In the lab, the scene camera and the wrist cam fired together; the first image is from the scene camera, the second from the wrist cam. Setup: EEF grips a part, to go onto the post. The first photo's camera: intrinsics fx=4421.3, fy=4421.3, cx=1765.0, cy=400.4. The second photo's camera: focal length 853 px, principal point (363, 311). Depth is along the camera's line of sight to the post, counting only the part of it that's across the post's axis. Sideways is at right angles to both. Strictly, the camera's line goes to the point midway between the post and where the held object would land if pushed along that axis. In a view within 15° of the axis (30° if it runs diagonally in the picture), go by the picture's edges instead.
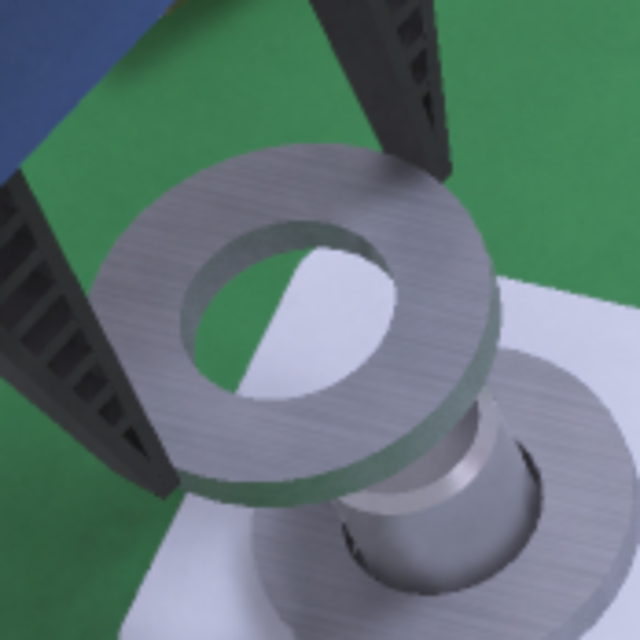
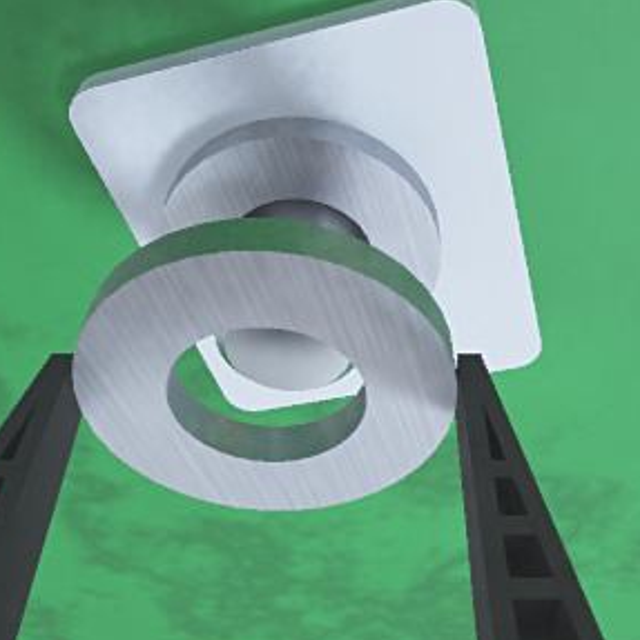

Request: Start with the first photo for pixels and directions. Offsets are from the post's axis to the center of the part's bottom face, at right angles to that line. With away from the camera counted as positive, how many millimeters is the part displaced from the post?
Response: 9.8 mm

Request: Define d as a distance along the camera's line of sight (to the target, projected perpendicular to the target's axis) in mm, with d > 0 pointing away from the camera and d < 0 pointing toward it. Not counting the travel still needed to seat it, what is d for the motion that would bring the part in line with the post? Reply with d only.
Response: -9.8

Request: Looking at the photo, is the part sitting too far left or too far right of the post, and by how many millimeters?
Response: Too far left, 5.9 mm
